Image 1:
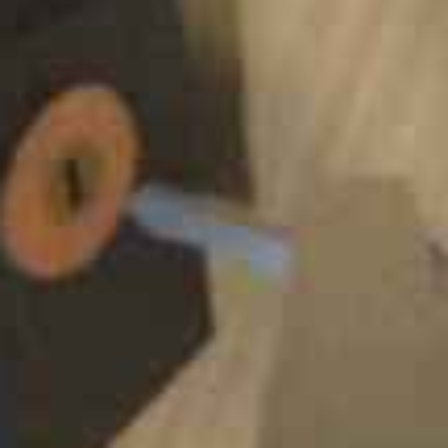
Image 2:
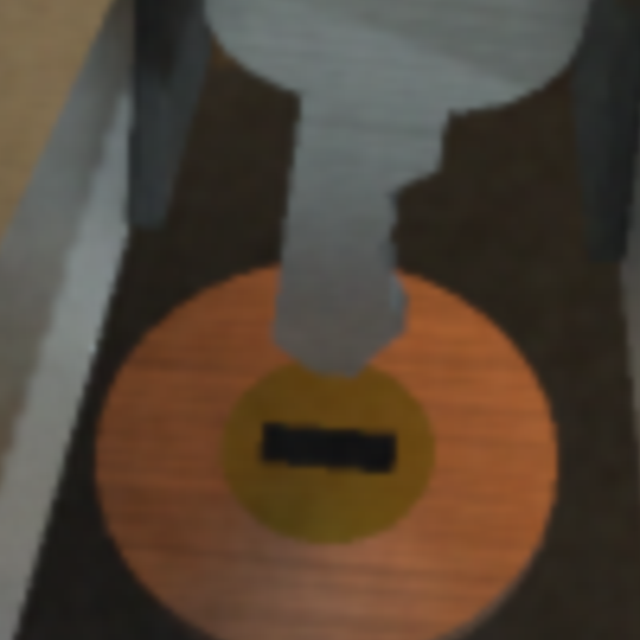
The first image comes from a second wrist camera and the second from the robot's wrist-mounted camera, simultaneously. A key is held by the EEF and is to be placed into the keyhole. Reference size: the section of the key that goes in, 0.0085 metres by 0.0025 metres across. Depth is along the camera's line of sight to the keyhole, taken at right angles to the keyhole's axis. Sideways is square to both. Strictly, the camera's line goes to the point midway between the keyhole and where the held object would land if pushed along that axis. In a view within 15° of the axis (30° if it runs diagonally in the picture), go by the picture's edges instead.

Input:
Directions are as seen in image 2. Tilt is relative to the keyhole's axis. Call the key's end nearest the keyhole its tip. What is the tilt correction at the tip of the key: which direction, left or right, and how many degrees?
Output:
Right, 3°
